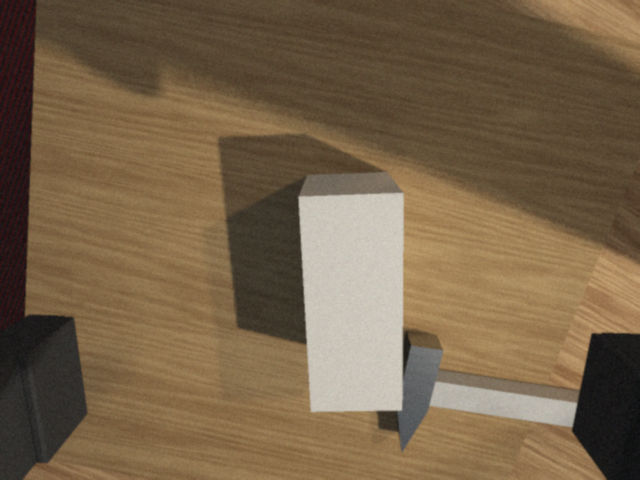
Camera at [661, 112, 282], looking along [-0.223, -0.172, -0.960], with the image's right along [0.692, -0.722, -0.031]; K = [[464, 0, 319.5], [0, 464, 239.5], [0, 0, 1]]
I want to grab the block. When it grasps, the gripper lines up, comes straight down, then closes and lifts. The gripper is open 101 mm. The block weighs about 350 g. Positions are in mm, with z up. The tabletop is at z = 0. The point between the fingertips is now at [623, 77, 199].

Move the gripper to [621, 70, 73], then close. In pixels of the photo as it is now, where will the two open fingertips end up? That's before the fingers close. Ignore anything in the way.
[233, 232] and [450, 237]

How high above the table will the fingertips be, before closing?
73 mm

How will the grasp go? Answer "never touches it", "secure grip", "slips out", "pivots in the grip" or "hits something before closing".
never touches it
